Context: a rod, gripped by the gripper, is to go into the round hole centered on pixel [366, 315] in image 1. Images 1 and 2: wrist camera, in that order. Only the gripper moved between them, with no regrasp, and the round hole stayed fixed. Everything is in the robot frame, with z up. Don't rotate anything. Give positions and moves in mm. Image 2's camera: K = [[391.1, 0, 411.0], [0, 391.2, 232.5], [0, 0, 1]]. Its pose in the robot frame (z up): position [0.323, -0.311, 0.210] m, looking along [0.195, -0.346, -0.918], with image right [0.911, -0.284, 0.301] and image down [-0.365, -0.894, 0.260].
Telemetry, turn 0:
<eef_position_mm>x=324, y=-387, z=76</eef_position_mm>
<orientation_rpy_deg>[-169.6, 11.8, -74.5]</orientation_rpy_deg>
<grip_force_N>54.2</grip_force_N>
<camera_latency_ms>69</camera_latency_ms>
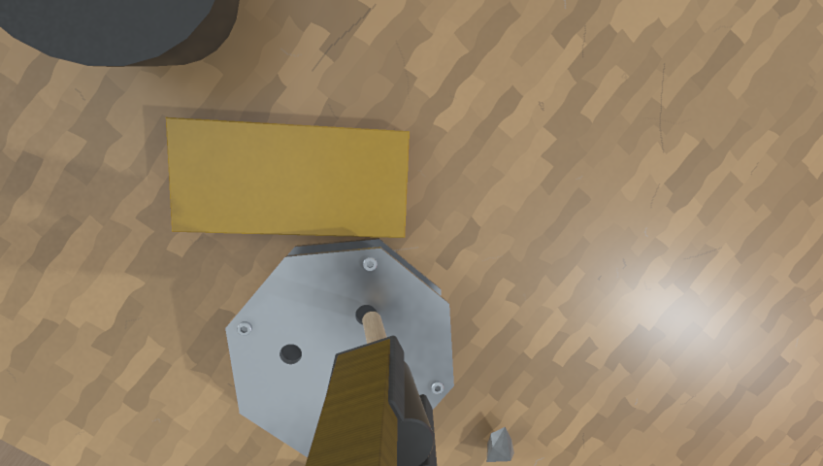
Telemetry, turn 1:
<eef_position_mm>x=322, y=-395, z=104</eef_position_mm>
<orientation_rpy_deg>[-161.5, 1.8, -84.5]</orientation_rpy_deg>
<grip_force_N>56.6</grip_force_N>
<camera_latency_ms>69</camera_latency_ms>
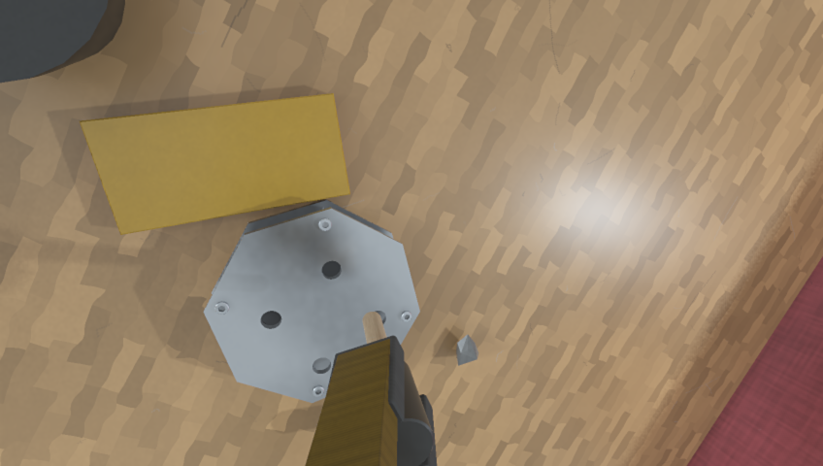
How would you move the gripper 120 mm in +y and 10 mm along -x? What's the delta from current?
x=-10, y=120, z=0
